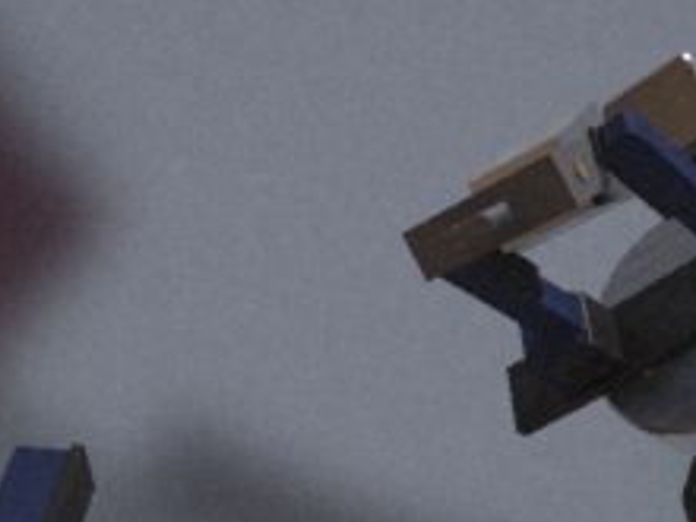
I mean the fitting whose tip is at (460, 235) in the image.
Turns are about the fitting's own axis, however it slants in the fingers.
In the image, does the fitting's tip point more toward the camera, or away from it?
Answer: Toward
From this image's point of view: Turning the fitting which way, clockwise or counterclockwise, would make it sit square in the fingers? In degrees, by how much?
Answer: 6.1° counterclockwise
